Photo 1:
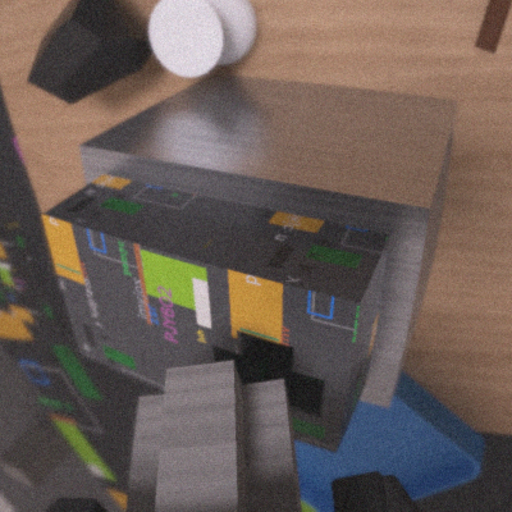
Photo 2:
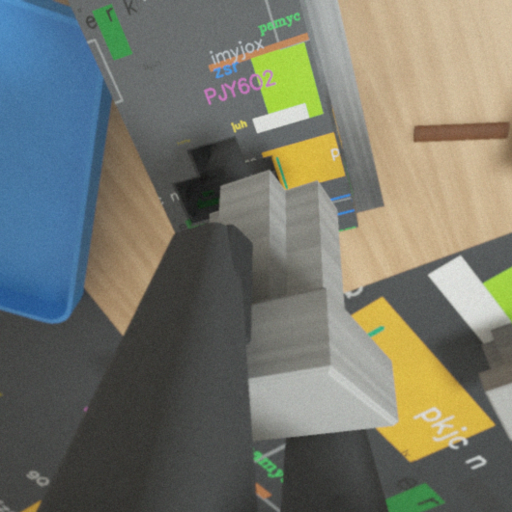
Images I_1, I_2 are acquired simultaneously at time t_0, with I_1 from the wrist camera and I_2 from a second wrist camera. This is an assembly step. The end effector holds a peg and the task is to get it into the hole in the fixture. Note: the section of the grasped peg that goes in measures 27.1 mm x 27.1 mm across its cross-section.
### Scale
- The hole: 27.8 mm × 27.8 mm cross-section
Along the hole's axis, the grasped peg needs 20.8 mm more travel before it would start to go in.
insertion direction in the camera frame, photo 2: [0.08, -0.53, 0.84]
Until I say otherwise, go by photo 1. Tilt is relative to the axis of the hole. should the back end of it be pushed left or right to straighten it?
left
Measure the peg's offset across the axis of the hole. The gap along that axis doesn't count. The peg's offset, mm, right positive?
-5.7 mm
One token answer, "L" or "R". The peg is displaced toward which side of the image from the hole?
L
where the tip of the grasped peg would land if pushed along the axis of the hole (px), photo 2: [278, 177]
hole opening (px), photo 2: [229, 192]
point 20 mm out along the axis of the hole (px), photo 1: [224, 444]
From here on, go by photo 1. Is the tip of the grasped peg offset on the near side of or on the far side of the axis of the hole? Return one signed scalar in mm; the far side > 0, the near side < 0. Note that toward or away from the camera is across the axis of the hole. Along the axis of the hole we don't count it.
-13.0
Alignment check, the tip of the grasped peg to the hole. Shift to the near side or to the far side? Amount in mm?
far side, 13.0 mm
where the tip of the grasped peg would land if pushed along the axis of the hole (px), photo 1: [263, 339]
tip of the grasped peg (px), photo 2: [273, 211]
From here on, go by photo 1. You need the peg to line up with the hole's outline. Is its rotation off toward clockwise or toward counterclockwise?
It's off toward counterclockwise.
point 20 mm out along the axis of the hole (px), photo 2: [218, 226]
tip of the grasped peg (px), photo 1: [216, 406]
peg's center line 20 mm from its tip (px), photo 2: [273, 287]
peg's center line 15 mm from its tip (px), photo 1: [216, 475]
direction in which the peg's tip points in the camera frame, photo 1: [0.00, -0.49, 0.87]
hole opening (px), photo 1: [265, 382]
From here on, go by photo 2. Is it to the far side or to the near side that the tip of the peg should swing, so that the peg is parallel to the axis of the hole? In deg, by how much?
far side, 27°
